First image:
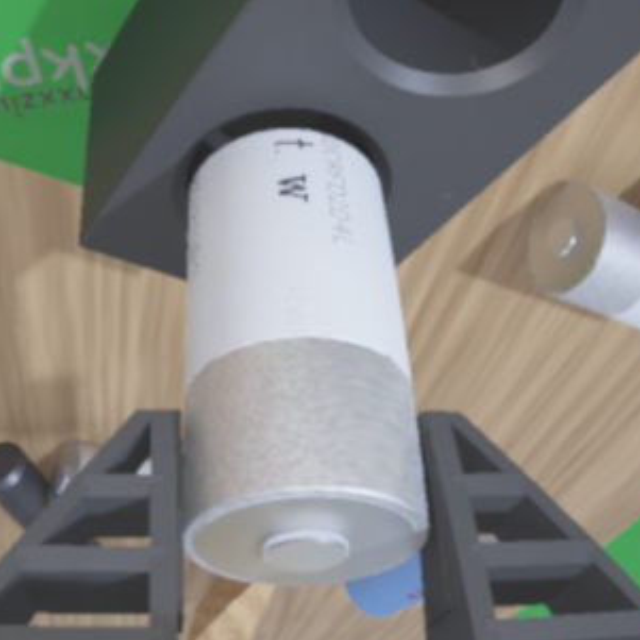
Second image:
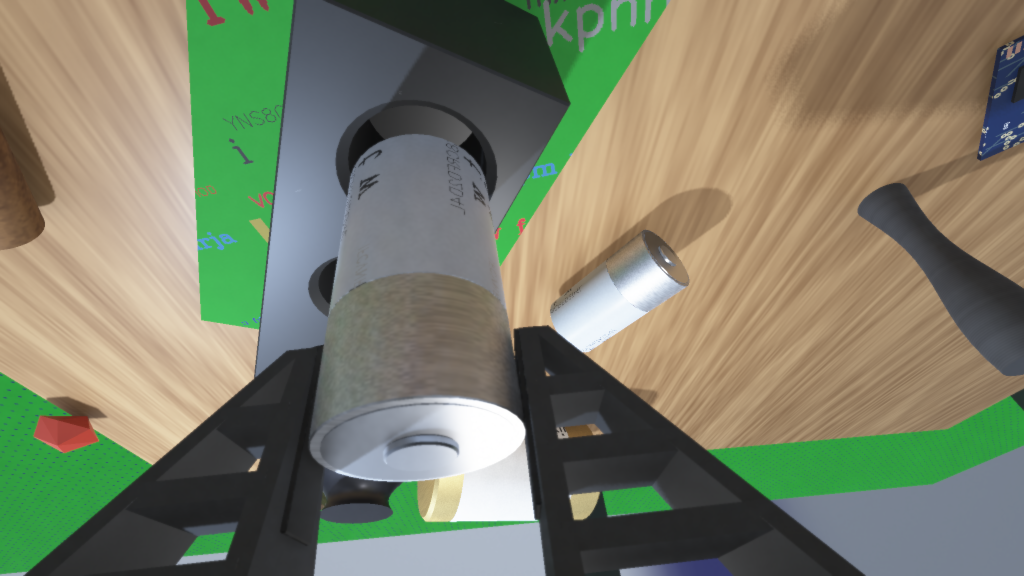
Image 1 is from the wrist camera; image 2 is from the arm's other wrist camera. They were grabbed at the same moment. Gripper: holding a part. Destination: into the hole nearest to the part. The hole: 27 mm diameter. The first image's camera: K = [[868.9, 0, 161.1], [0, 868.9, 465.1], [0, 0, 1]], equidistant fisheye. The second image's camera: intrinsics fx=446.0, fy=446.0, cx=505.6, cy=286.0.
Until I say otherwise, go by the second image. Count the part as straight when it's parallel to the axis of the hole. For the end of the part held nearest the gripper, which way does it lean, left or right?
right
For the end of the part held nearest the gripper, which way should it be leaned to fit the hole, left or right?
left
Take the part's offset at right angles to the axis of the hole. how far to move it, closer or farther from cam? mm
closer, 1.7 mm
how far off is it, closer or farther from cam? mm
farther, 1.7 mm
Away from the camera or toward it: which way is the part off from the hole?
away
